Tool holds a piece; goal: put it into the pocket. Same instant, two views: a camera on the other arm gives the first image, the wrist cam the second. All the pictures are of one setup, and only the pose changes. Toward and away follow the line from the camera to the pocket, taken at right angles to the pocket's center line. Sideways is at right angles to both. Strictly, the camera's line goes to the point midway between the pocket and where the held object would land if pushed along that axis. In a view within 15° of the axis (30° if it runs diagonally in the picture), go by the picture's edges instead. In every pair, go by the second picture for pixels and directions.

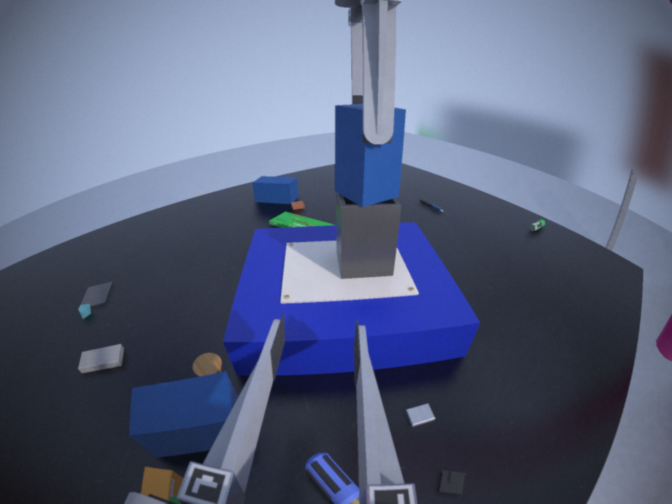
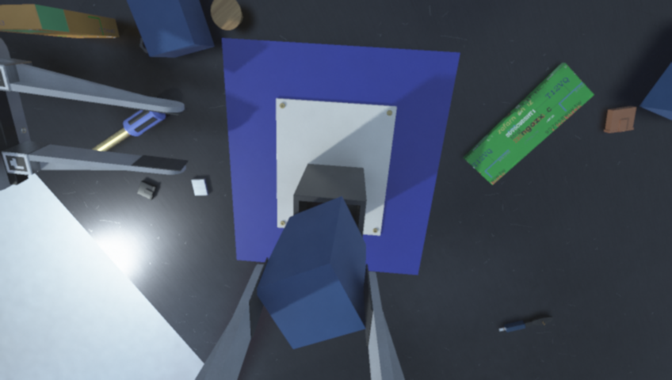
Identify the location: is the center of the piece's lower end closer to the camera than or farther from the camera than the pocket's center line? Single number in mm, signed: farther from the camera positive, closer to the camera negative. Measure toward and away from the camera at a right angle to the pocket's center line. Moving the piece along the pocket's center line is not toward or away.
-0.2

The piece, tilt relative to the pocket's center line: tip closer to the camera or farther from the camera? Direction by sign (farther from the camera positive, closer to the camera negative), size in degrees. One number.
0

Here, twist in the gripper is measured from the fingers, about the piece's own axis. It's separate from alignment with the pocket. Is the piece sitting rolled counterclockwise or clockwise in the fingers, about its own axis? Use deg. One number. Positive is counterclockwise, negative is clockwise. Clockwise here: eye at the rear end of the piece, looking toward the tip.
29

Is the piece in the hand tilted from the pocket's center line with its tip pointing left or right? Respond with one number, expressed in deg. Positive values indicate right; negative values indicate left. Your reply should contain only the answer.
2

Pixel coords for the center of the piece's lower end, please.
(327, 230)

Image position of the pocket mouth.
(328, 230)

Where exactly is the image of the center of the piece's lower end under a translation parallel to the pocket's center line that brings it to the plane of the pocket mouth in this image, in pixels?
(328, 229)

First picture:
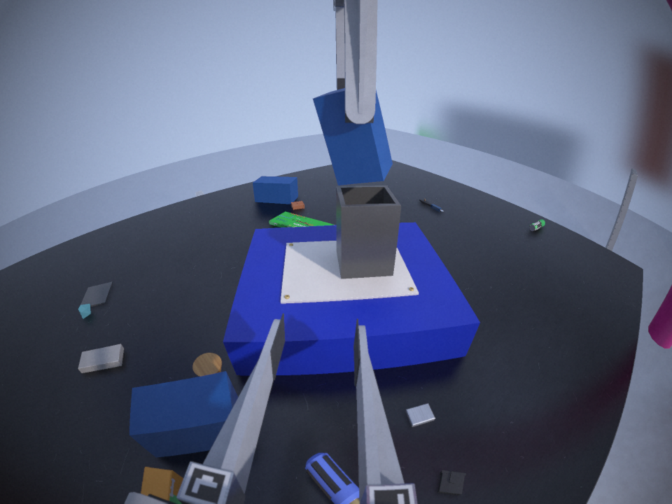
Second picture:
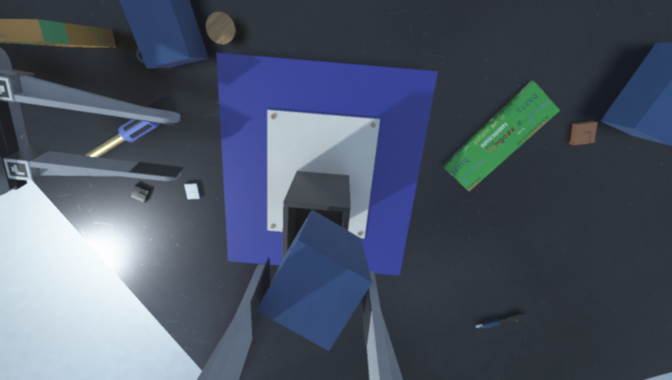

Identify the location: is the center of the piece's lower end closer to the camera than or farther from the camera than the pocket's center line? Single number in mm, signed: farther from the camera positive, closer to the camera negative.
0.0

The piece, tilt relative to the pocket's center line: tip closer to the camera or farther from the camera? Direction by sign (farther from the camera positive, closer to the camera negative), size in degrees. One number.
15

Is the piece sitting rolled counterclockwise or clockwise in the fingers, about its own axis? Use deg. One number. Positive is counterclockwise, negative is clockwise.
-27

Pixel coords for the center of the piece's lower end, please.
(322, 247)

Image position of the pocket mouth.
(315, 234)

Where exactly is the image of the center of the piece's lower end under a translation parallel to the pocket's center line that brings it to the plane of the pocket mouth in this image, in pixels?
(323, 235)

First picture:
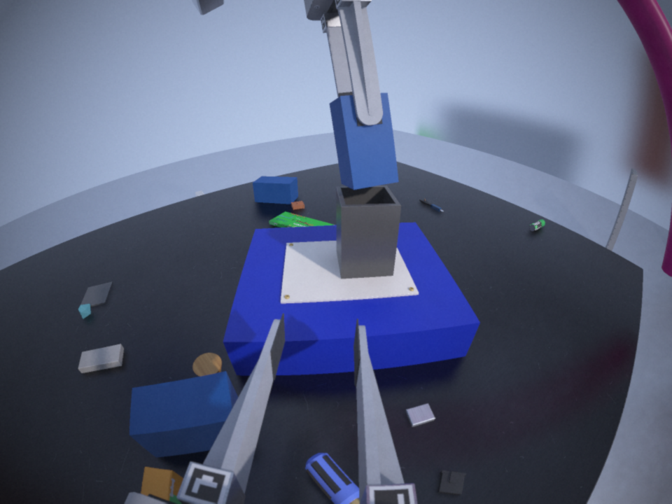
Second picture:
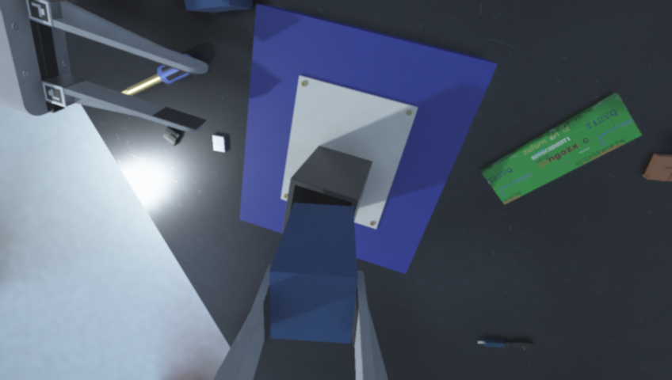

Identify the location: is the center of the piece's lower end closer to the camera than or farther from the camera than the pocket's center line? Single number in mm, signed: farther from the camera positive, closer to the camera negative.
1.5

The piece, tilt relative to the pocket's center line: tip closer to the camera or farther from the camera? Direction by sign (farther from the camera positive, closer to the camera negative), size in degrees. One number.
9

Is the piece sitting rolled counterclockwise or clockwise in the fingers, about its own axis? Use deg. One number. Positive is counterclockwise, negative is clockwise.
0

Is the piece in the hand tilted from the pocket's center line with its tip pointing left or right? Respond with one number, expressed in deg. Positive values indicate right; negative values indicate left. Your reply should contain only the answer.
-9

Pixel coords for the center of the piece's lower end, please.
(322, 230)

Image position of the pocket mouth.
(317, 218)

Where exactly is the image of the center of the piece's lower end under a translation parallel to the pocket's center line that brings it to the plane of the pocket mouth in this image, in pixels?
(325, 223)

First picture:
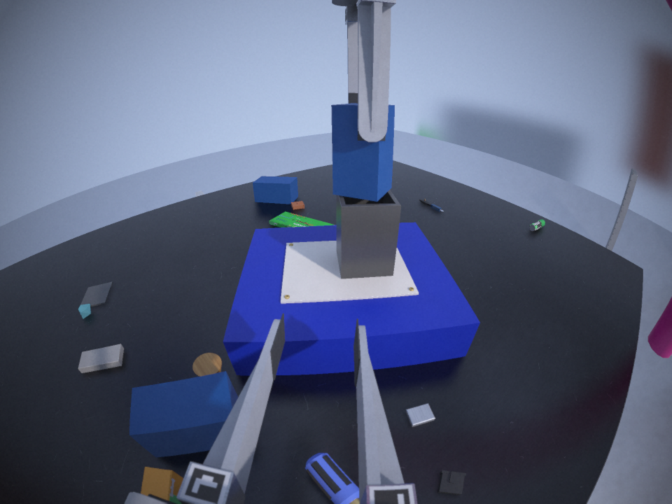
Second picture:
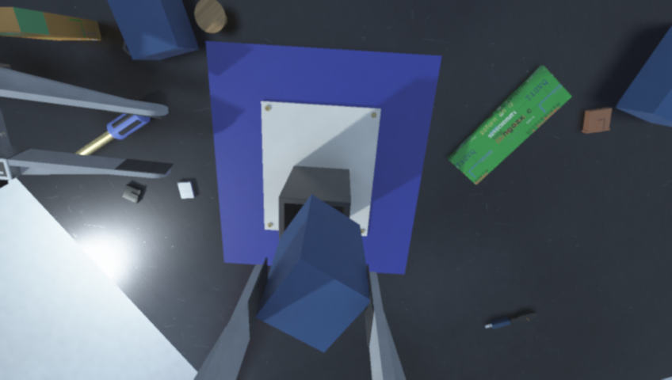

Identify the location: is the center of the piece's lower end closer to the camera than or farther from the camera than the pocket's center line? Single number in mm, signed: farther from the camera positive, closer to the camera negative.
-2.7

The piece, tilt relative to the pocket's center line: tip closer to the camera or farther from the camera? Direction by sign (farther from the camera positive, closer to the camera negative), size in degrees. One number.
1

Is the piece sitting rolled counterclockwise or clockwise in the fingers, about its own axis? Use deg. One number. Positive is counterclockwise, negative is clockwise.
-32

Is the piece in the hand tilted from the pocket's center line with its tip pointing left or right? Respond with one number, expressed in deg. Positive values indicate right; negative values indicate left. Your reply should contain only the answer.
-1

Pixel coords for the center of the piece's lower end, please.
(319, 231)

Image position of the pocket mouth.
(313, 231)

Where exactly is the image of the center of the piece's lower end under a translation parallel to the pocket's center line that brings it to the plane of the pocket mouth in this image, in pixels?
(320, 229)
